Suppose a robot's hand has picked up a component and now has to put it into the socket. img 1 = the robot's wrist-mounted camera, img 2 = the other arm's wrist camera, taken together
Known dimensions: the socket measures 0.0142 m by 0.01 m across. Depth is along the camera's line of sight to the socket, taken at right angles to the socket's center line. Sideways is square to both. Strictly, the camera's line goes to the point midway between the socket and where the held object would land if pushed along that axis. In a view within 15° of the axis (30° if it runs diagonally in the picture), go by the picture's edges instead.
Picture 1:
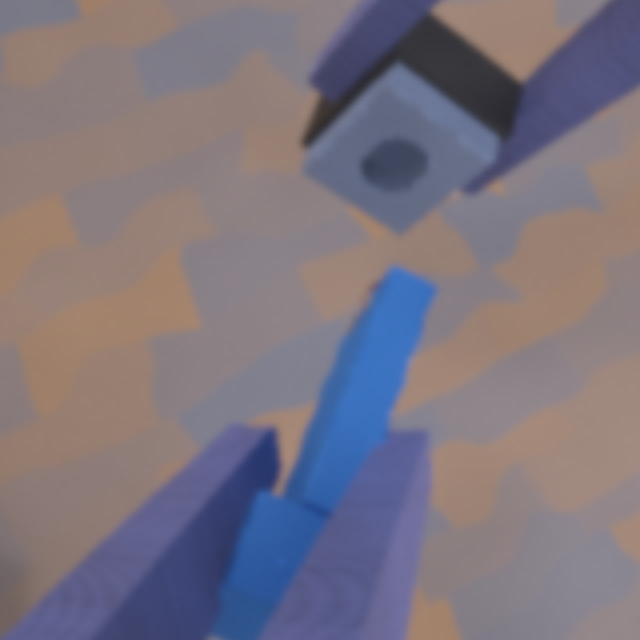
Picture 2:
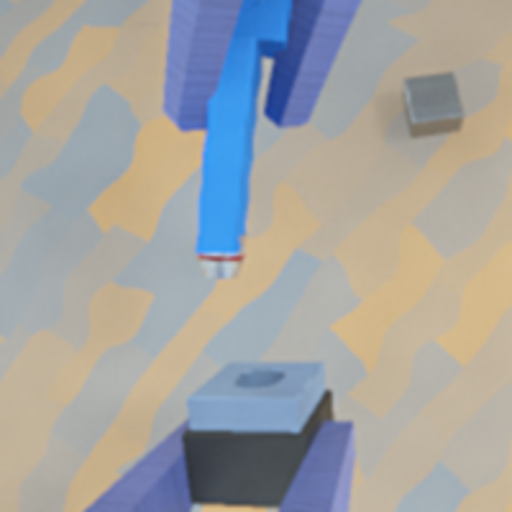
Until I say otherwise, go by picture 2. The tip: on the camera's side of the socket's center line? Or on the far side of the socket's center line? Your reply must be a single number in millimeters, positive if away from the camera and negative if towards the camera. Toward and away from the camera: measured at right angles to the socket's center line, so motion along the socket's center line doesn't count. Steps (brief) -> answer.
Picture 2: tip at (221, 275), socket at (259, 378)
Picture 1: tip at (395, 293), socket at (393, 167)
Let g be the gap along the axis, d the offset away from picture 2's camera, and s the offset to the right in picture 2
s ≈ -7.1 mm
In picture 2 it looks 23.0 mm out along the axis: 0.96 g + 0.27 d + 0.01 s = 23.0
In picture 1 it looks 20.3 mm out along the axis: 0.69 g + 0.72 d - 0.07 s = 20.3
Solving: g = 22.3 mm, d = 6.1 mm
Answer: 6.1
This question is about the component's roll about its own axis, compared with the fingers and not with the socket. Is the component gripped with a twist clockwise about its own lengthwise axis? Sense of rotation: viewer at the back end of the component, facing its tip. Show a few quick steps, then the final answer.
Across its tip, its midline runs from (204, 274) to (237, 275)
Square in the fingers, that would run from (206, 276) to (235, 274)
So it's rolled about 32° clockwise
Answer: Yes
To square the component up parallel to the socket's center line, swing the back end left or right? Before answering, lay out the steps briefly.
Tip at (221, 275)
50 mm back along its center line: (241, 47)
If it were straight, that would be at (219, 48)
The difference has a component of 22.5 px right
At about 4.7 px/mm, that's 22.5 / 4.7 = 4.8 mm
Its back end leans asin(4.8 / 50) = 6° that way, so its tip points left
Answer: Left
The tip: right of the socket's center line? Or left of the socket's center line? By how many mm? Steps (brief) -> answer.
Tip at (221, 275), socket at (259, 378)
Gap along the axis ≈ 22.3 mm
Pushed straight in, it lands at (227, 373)
Its miss has a component of 31.8 px left
Scale that way ≈ 4.45 px/mm
Offset = 31.8 / 4.45 = 7.1 mm
Answer: 7.1 mm left
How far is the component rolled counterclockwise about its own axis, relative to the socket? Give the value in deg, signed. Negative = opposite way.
13
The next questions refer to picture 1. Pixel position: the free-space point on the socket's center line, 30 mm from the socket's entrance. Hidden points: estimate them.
(356, 293)
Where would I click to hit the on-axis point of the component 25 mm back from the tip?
(351, 408)
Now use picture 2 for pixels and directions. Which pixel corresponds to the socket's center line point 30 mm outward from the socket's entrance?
(253, 239)
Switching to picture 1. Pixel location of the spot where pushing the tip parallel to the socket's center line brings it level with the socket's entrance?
(419, 202)
